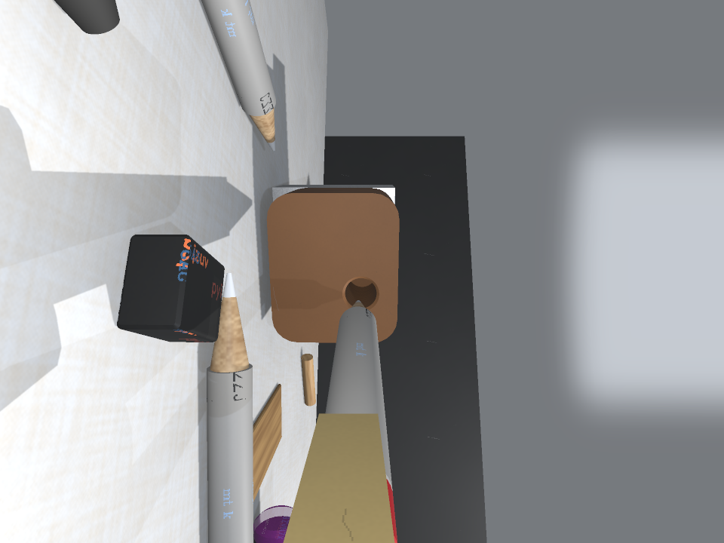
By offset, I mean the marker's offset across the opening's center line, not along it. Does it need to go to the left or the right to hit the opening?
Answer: right

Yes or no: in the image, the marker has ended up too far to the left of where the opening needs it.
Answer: Yes

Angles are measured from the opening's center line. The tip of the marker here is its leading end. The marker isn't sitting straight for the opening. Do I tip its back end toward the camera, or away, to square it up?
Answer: Away
